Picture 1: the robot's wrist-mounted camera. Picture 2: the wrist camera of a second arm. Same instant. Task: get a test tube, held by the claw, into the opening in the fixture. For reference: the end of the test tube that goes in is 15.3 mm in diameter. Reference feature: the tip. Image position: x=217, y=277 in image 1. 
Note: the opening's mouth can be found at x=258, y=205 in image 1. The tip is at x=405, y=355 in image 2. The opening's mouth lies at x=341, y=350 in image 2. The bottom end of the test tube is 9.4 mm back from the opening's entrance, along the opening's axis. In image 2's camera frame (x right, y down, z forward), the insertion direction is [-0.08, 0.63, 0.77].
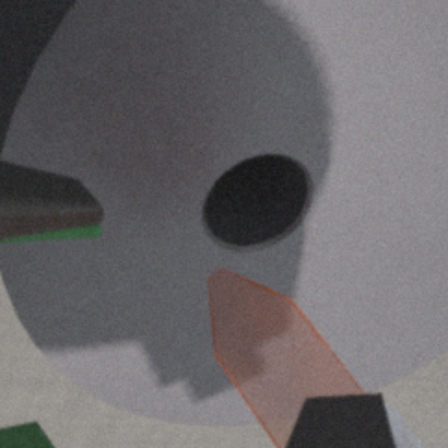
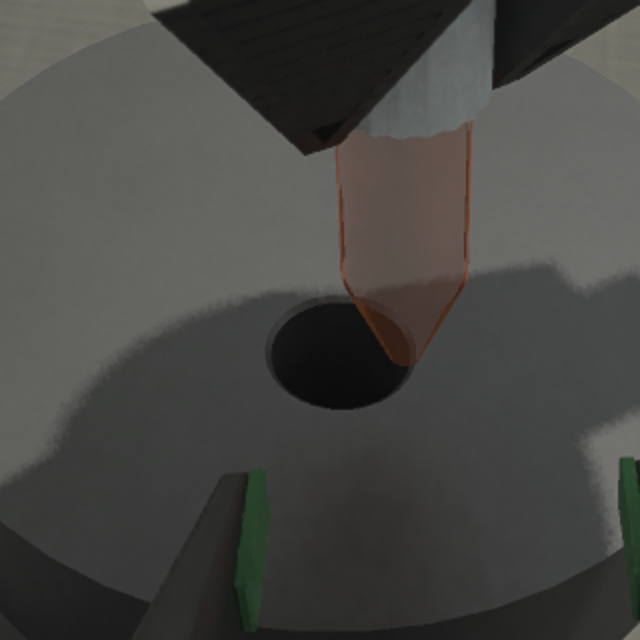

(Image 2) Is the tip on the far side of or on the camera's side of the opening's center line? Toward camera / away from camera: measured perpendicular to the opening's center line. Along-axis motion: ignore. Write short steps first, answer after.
Image 2: tip at x=405, y=355, opening at x=341, y=350
Image 1: tip at x=217, y=277, opening at x=258, y=205
Let g be the gap along the axis, d the offset away from image 2's camera, and s the offset to the right in image 2
s ≈ 8.3 mm
In image 2 it looks -0.4 mm out along the axis: 0.65 g + 0.76 d - 0.02 s = -0.4
In image 1 it looks -11.7 mm across the axis (right is positive): 0.71 d - 0.7 s = -11.7
Solving: g = 9.3 mm, d = -8.3 mm
So: Camera's side
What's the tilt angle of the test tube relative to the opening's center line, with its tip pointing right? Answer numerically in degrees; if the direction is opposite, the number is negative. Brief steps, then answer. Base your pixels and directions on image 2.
Tip at x=405, y=355
30 mm back along its center line: x=403, y=160
If it were straight, that would be at x=417, y=181
The difference has a component of 14.7 px left
At about 8.98 px/mm, that's 14.7 / 8.98 = 1.6 mm
Its back end leans asin(1.6 / 30) = 3° that way, so its tip points right
So: 3
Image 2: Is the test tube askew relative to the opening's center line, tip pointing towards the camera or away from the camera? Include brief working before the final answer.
Tip at x=405, y=355
30 mm back along its center line: x=403, y=160
If it were straight, that would be at x=417, y=181
The difference has a component of 21.7 px away from the camera
At about 6.18 px/mm, that's 21.7 / 6.18 = 3.5 mm
Its back end leans asin(3.5 / 30) = 7° that way, so its tip points towards the camera
So: Towards
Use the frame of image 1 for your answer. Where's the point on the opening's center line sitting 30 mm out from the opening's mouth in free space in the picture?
x=328, y=328
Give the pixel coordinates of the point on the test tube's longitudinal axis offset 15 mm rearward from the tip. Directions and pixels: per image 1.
x=260, y=337
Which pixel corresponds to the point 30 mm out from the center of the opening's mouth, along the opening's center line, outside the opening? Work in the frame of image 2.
x=344, y=187
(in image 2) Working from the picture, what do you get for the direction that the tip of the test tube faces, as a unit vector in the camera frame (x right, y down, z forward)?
[-0.02, 0.72, 0.70]
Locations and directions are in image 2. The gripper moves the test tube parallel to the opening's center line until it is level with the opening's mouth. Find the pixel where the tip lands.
x=401, y=401
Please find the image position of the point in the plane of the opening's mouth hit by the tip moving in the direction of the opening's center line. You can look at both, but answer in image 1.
x=199, y=241
